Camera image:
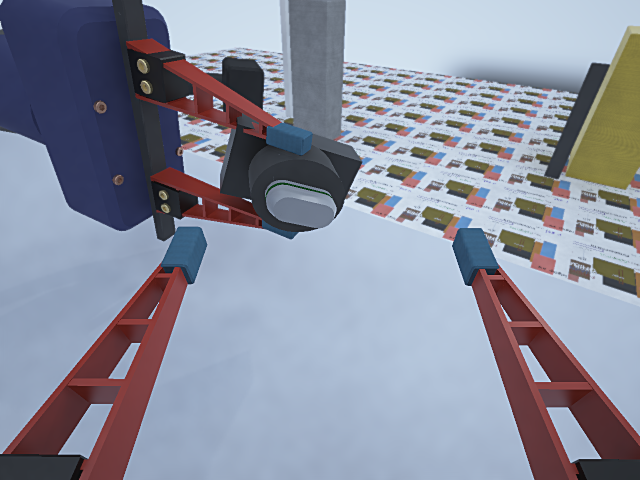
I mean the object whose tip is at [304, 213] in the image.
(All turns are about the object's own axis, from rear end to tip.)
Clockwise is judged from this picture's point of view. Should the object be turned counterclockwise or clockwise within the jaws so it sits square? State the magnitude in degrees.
14° counterclockwise
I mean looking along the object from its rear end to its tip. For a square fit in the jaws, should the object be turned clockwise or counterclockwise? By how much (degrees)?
14° clockwise
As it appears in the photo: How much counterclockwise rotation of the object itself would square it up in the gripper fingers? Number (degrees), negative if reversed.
14
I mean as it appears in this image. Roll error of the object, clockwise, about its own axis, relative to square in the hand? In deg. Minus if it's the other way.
14
